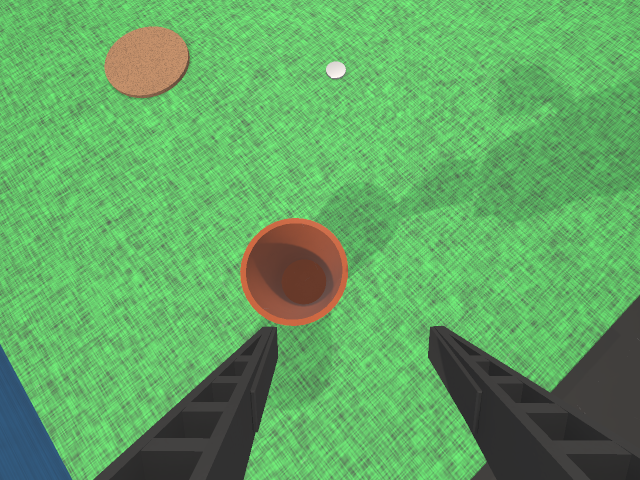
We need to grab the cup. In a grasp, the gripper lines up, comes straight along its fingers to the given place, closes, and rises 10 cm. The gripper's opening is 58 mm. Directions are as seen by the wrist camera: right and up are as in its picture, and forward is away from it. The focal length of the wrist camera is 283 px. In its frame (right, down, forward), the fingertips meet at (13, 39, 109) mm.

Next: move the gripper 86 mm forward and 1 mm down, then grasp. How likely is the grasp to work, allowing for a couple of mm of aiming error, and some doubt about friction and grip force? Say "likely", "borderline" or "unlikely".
unlikely

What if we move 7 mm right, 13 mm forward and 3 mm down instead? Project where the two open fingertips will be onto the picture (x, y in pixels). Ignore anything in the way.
(297, 337) and (432, 337)

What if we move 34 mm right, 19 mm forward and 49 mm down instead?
(358, 433) and (487, 434)

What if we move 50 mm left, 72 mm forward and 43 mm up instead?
(217, 233) and (307, 233)

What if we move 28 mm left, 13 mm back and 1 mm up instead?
(189, 351) and (359, 351)

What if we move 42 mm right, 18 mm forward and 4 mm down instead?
(376, 335) and (506, 335)

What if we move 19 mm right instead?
(326, 341) and (478, 341)

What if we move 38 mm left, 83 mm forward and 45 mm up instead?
(240, 231) and (325, 230)

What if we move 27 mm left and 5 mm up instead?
(207, 328) and (357, 327)
